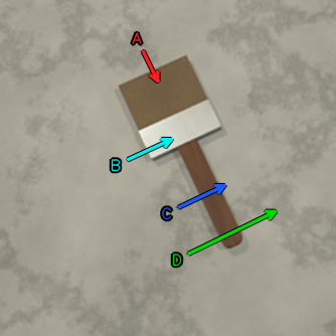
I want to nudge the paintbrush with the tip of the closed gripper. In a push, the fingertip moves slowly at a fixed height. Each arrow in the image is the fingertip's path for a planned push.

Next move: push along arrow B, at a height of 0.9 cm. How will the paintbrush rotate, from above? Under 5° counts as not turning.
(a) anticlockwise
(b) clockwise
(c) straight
c
